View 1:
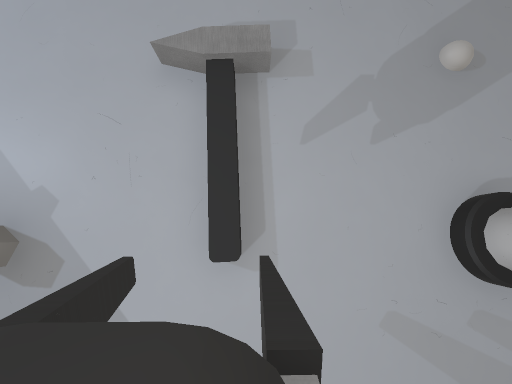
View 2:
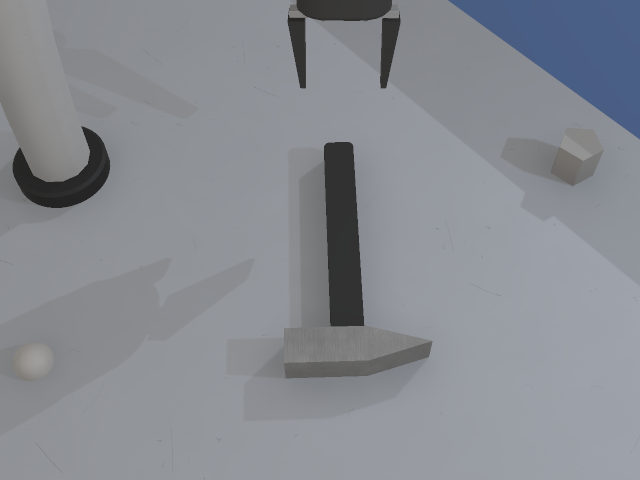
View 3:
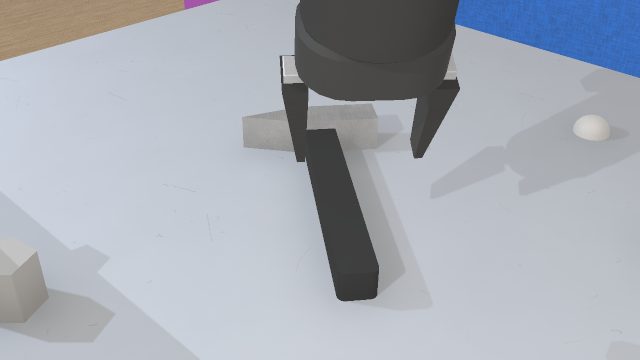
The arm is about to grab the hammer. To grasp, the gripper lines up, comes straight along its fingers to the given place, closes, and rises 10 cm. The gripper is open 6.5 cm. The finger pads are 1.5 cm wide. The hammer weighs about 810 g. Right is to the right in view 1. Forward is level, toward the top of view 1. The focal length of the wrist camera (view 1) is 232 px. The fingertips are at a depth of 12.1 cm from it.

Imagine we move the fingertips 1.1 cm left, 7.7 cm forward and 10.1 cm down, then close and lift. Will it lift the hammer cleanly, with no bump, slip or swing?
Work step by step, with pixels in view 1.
Open fingertips: (181, 172) and (246, 172)
Their height above the table: 1.0 cm
Way in: clear.
The fingers overlap it by 1.7 cm from their tips.
Width at the pads: 2.9 cm
Once gripped, the pads press on it head-on.
Weight: about 810 g
Center of mass: (224, 61)
That's more twist than the pads can resist.
Answer: No
